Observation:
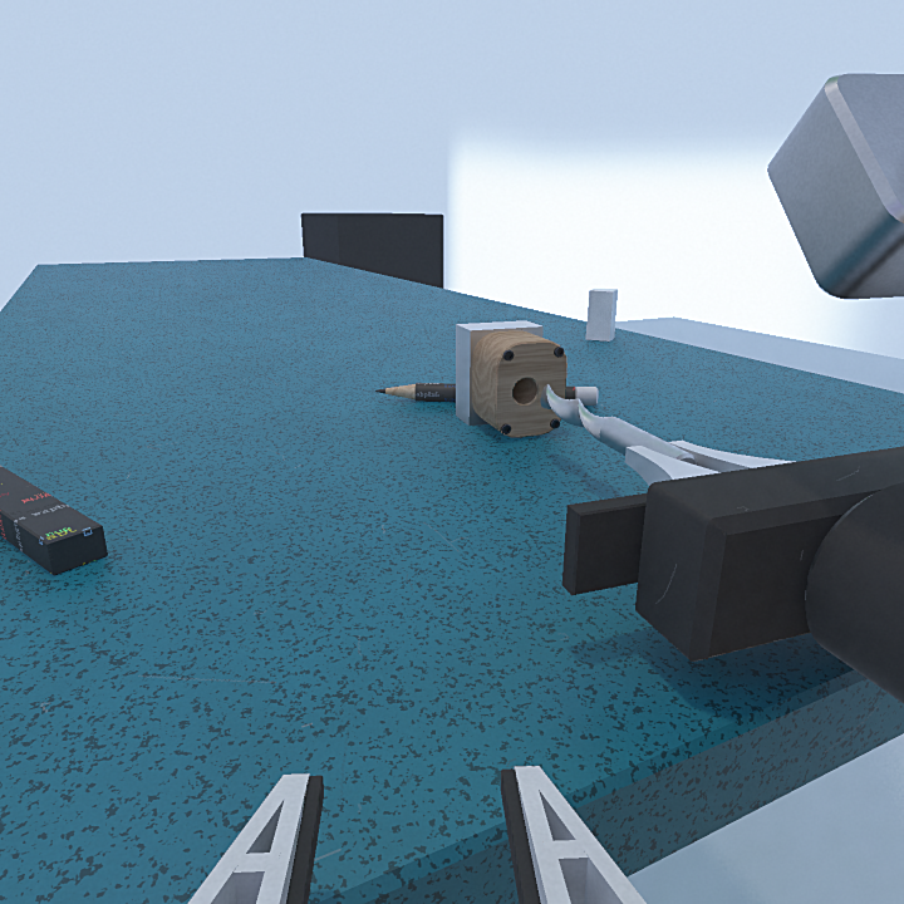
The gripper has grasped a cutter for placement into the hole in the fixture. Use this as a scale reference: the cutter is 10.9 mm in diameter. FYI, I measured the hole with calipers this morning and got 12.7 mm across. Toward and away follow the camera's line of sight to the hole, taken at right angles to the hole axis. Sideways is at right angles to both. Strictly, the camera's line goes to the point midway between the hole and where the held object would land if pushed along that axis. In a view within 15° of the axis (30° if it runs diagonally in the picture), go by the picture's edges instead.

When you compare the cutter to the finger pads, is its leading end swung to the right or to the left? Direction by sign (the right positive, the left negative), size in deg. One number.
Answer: 0
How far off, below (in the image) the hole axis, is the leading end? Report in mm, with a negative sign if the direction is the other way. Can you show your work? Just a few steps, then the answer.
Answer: Leading end at (545, 396), hole at (525, 391)
Gap along the axis ≈ 21.6 mm
Pushed straight in, it lands at (524, 385)
Its miss has a component of 5.2 px toward the top of the picture
Scale that way ≈ 2.15 px/mm
Offset = 5.2 / 2.15 = 2.4 mm
Final answer: -2.4
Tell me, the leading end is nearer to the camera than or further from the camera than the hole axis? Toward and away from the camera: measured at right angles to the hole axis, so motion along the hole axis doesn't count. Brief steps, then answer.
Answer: Leading end at (545, 396), hole at (525, 391)
Gap along the axis ≈ 21.6 mm
Pushed straight in, it lands at (524, 385)
Its miss has a component of 3.9 px nearer to the camera
Scale that way ≈ 1.87 px/mm
Offset = 3.9 / 1.87 = 2.1 mm
Final answer: Nearer
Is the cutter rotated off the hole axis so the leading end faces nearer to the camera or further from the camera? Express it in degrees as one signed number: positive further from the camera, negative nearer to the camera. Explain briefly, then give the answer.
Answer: If it were straight, the cutter would be seen about 31° from end-on
It's seen about 31° from end-on
Its tail end leans 31 - 31 = 0°
Final answer: 0
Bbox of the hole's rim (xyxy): [513, 378, 537, 404]
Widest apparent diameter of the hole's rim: 27 px
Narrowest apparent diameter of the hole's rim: 23 px
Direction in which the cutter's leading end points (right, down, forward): [-0.34, -0.31, 0.89]
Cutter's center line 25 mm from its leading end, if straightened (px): (573, 411)
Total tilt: 0°
